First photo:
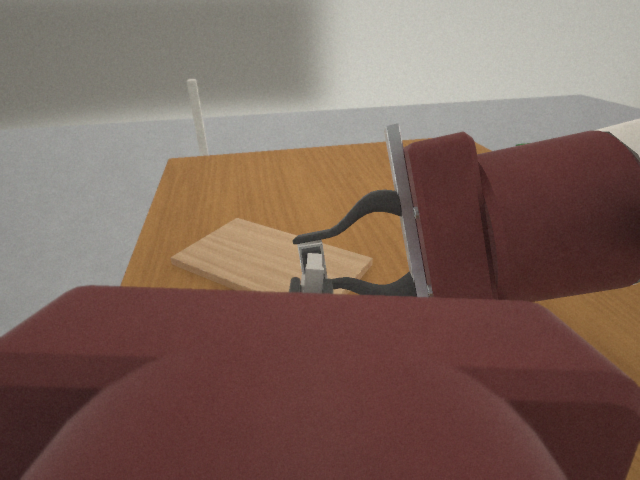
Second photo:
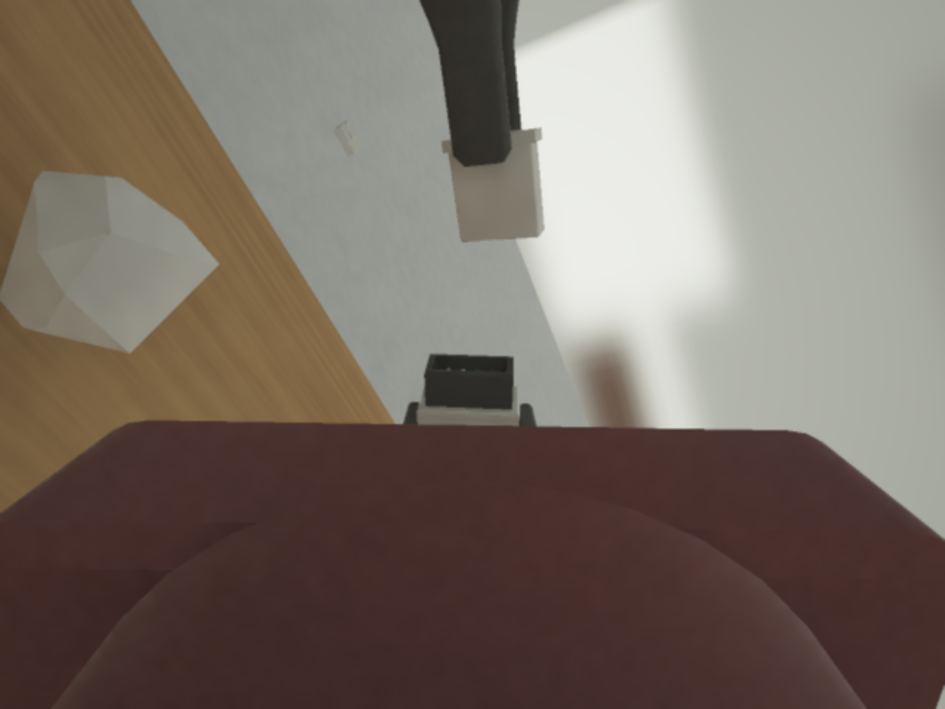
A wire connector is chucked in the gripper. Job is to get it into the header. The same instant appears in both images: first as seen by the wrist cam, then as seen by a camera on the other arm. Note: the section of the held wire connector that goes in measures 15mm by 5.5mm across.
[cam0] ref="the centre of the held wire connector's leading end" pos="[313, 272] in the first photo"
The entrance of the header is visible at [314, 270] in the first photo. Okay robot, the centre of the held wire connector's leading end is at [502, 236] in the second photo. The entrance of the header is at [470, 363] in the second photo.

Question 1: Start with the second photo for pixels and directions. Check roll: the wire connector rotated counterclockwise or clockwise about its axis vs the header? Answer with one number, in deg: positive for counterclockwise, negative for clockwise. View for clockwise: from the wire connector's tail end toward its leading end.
-13
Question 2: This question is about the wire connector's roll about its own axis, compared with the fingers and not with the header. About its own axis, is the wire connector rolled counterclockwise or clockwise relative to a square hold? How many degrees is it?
Clockwise, 2°
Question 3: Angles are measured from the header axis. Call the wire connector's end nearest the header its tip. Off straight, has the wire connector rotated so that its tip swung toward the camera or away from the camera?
Toward the camera
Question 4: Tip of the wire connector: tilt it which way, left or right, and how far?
8° to the left
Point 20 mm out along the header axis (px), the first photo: [315, 282]
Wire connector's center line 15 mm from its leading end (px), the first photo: [312, 288]
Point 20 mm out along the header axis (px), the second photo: [470, 271]
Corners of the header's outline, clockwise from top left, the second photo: [435, 355], [507, 358], [506, 372], [431, 369]
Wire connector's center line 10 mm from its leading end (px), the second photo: [496, 181]
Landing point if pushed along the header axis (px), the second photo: [498, 364]
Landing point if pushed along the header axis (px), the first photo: [311, 257]
